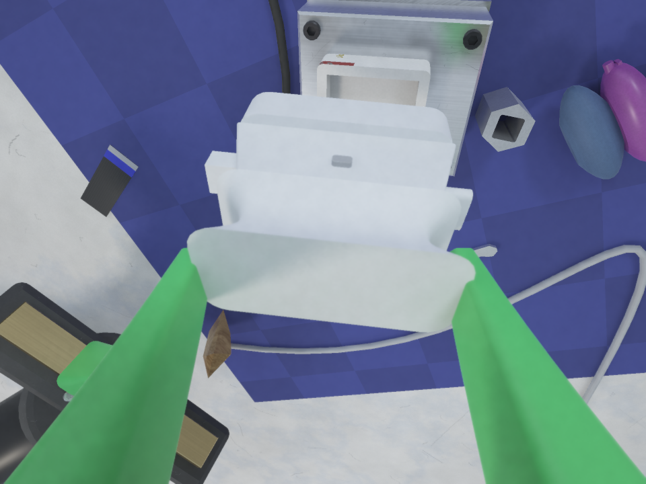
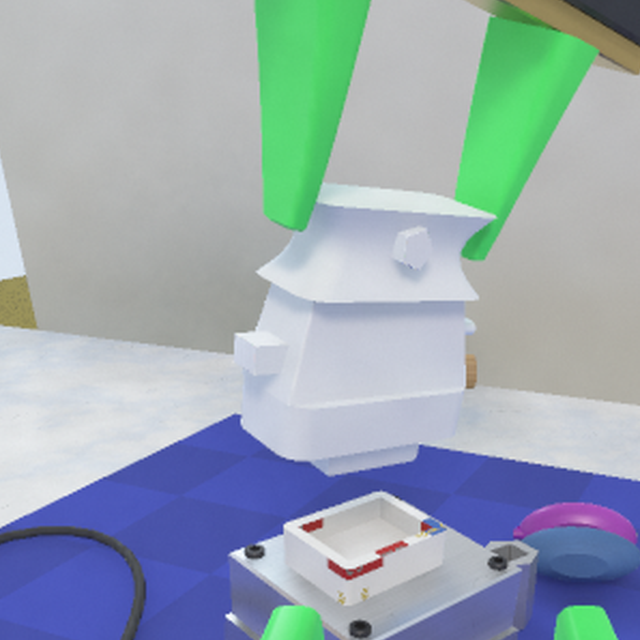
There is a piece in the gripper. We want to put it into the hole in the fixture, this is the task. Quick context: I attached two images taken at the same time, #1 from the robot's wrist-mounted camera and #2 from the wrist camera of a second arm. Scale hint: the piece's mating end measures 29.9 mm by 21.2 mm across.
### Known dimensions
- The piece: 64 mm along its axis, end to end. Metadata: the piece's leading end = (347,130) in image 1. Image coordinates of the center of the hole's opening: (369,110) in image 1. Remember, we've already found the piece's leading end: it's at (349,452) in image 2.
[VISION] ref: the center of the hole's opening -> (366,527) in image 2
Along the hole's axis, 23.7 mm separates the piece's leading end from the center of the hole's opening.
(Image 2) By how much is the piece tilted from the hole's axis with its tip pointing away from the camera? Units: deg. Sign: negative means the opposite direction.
-1
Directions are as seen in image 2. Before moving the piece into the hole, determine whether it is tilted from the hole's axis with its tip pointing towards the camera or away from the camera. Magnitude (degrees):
1° towards
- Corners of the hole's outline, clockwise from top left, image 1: (326,74), (419,81), (409,143), (326,136)
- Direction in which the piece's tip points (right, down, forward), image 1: [0.10, -0.70, 0.71]
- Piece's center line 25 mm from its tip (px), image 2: (363,363)
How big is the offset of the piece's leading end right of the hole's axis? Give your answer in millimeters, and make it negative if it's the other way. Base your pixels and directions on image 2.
-6
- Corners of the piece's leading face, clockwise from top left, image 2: (285,443), (368,431), (412,461), (328,476)
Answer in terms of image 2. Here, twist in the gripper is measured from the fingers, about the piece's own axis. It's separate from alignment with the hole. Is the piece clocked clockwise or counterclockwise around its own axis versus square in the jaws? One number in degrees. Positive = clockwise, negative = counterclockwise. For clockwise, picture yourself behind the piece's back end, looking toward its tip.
3
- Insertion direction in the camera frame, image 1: [0.18, -0.65, 0.74]
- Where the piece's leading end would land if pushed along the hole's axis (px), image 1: (356,101)
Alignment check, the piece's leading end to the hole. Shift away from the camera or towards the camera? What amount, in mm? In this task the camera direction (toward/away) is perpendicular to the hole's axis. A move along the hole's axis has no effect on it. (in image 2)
1 mm away
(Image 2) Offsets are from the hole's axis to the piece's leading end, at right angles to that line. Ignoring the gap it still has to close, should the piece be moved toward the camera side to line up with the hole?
No
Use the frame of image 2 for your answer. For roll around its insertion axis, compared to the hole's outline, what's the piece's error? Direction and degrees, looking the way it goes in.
Clockwise 3°
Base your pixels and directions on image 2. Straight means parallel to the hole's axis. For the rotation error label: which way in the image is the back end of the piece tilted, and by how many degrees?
Right, 6°
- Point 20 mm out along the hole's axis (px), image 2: (369,464)
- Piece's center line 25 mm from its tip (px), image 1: (341,176)
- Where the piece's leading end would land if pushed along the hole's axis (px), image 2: (347,527)
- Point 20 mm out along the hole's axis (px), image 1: (363,135)
